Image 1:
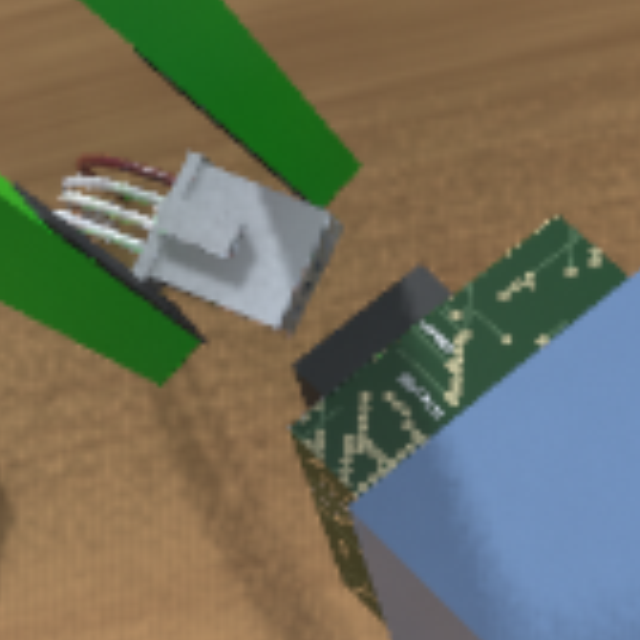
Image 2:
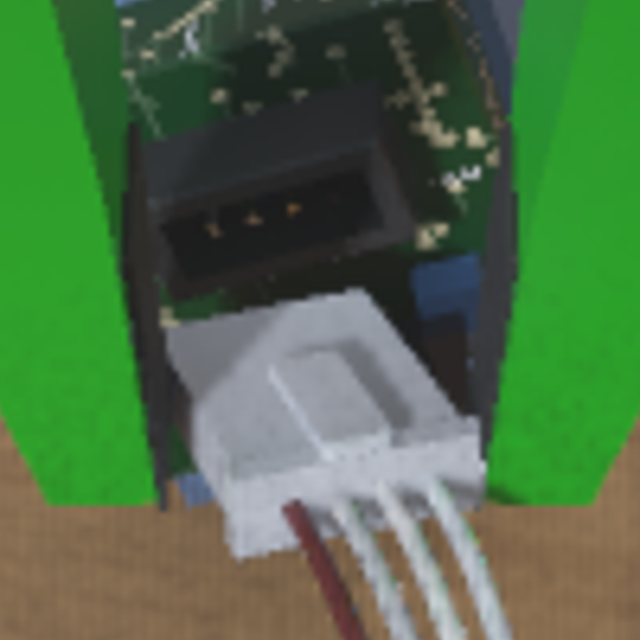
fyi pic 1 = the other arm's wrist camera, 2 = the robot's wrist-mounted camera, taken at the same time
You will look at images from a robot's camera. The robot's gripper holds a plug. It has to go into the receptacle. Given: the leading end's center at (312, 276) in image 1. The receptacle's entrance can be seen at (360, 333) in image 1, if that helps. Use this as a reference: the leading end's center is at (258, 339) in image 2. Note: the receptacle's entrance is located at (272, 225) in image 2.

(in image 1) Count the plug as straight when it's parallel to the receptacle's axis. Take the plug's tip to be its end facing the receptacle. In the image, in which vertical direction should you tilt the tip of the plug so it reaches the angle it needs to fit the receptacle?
Down

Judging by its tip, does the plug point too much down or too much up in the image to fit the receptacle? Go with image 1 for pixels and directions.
up
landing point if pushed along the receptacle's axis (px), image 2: (261, 249)
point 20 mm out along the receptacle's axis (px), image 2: (269, 391)
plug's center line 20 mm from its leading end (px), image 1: (173, 220)
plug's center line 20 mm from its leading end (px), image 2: (358, 489)
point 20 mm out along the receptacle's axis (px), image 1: (254, 232)
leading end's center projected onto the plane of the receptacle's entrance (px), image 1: (372, 333)

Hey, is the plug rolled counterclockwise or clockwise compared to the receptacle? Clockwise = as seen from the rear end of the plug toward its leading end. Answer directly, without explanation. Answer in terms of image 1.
clockwise

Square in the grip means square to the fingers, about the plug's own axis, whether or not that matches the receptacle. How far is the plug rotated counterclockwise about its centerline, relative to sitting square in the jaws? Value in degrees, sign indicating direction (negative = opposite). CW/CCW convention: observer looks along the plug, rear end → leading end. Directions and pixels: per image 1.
1
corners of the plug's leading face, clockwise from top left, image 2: (150, 328), (361, 287), (361, 352), (156, 393)

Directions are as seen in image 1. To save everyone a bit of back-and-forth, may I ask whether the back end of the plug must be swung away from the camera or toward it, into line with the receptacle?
Away

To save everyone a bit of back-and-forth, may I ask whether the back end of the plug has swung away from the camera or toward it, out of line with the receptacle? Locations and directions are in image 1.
Toward

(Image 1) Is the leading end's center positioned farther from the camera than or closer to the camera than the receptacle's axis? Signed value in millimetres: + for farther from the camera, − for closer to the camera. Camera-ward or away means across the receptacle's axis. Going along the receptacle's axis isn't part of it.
2

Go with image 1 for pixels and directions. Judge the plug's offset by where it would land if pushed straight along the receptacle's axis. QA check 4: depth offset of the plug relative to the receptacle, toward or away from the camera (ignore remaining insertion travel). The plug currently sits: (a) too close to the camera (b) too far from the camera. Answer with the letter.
b

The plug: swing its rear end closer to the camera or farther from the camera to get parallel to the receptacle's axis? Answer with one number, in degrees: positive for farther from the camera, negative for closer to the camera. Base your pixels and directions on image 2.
8

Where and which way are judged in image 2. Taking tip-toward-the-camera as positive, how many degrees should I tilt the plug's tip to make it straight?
8 degrees

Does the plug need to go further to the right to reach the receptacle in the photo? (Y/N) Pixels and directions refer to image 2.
Y

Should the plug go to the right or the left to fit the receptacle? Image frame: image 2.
It should go to the right.
